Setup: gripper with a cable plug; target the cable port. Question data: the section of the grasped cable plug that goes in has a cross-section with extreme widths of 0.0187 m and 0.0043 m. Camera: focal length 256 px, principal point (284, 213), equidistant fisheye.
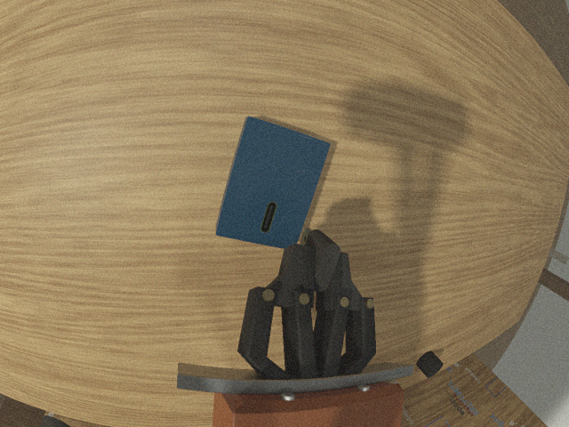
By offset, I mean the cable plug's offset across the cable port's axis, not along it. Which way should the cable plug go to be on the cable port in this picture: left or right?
left
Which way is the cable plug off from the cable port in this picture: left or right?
right
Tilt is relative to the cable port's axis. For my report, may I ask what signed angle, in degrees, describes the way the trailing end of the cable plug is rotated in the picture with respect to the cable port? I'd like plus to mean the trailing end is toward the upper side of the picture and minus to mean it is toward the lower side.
+3°
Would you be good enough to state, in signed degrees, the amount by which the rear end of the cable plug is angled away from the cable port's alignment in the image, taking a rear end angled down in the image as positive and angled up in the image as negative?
-3°
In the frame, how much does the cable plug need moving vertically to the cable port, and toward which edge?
6.7 mm, toward the top edge
